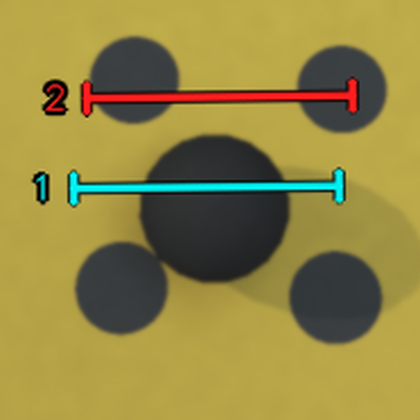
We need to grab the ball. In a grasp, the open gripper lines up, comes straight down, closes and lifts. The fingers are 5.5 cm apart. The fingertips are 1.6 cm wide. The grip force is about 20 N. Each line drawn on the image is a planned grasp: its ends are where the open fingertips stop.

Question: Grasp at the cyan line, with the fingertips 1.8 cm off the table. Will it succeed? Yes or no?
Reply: Yes
